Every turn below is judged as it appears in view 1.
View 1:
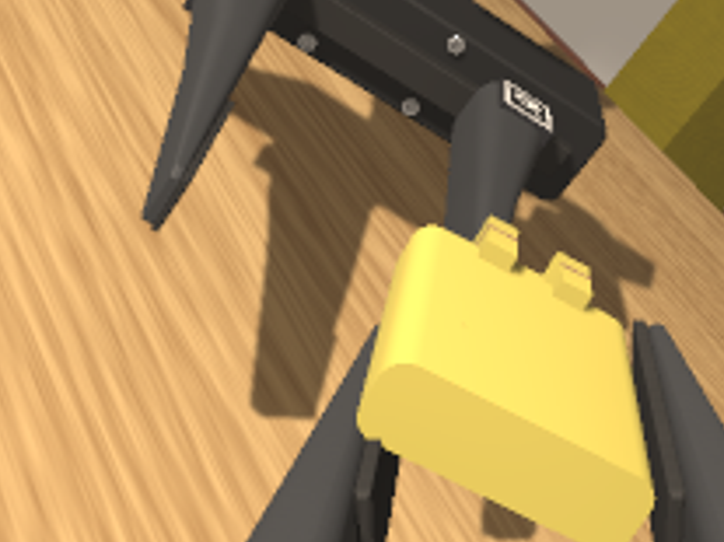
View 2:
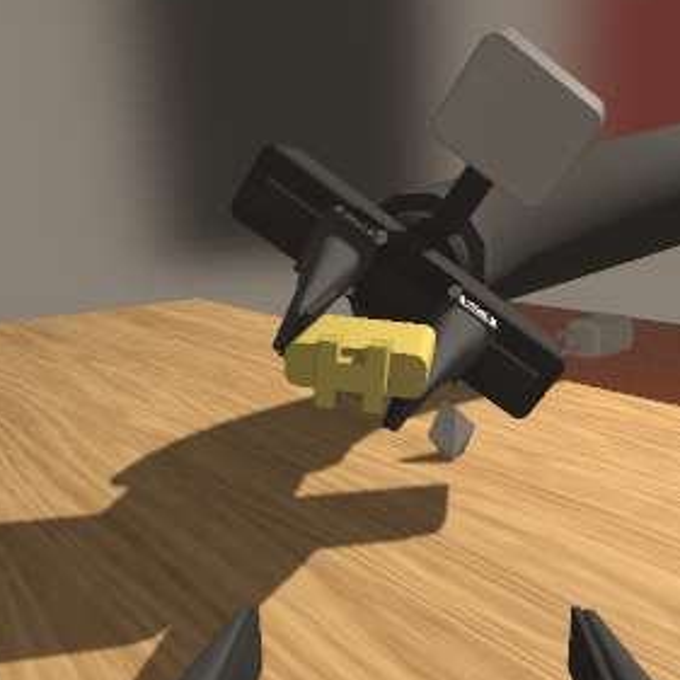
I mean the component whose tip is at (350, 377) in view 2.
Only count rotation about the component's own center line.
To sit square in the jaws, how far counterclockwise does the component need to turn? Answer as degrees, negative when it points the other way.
30
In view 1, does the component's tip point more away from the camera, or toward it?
Away
